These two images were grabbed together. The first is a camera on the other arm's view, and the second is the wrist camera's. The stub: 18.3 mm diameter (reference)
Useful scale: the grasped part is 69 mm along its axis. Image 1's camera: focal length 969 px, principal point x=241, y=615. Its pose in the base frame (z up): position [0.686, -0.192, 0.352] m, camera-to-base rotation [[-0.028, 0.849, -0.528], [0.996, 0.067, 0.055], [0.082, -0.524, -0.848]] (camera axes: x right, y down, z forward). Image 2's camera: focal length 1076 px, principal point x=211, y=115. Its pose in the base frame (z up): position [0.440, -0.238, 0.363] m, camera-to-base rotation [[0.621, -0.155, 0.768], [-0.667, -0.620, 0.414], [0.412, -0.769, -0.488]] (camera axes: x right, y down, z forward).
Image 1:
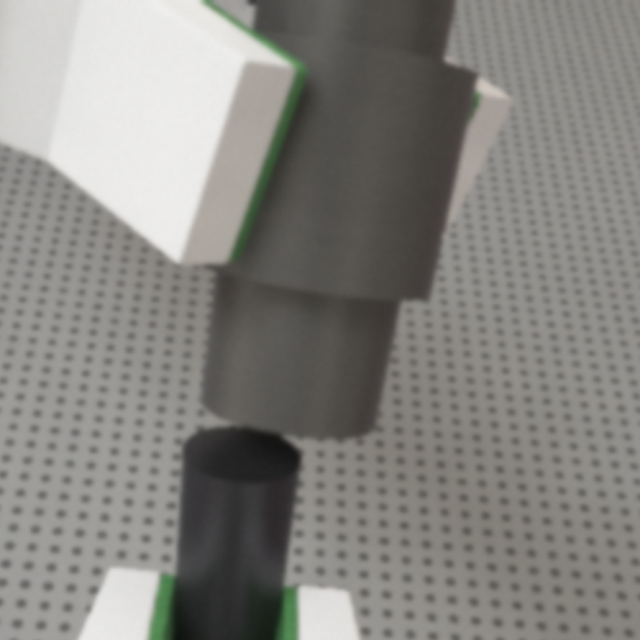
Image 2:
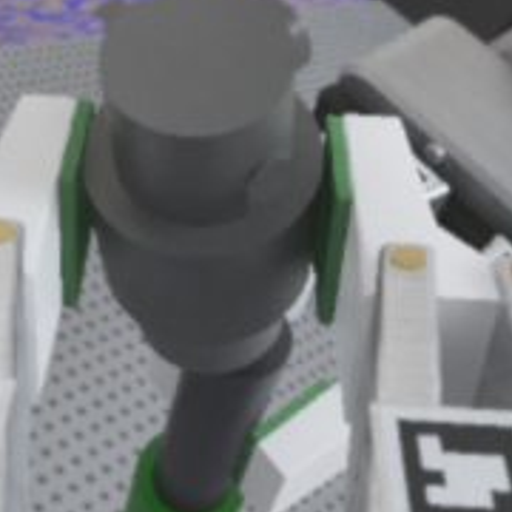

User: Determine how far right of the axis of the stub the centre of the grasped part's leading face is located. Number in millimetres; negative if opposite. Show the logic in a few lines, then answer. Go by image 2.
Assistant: Leading end at x=210, y=303, stub at x=244, y=333
Gap along the axis ≈ 5.4 mm
Pushed straight on, it lands at x=205, y=319
Its miss has a component of 41.2 px left
Scale that way ≈ 5.51 px/mm
Offset = 41.2 / 5.51 = 7.5 mm
Final answer: -7.5
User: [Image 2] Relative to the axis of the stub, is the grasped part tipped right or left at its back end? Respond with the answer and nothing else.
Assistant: Left
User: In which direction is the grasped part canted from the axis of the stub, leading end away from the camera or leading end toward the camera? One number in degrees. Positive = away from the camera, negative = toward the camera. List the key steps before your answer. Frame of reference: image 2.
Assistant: Leading end at x=210, y=303
50 mm back along its center line: x=201, y=140
If it were straight, that would be at x=267, y=117
The difference has a component of 37.3 px toward the camera
At about 5.13 px/mm, that's 37.3 / 5.13 = 7.3 mm
Its back end leans asin(7.3 / 50) = 8° that way, so its leading end points away from the camera
Final answer: 8
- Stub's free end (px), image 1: x=242, y=453
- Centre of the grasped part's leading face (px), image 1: x=287, y=413
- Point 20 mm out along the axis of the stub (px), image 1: x=254, y=325
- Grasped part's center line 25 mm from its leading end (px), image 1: x=316, y=238
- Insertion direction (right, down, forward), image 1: [-0.09, 0.79, 0.61]
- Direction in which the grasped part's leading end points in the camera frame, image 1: [-0.14, 0.89, 0.43]
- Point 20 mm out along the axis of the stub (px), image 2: x=266, y=272
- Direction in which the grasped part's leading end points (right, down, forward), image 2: [0.02, 0.60, 0.80]
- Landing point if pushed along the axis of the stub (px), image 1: x=283, y=444
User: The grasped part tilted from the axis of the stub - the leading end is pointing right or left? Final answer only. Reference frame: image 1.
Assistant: Left
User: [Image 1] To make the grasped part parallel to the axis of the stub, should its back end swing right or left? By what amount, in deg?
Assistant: 2° left
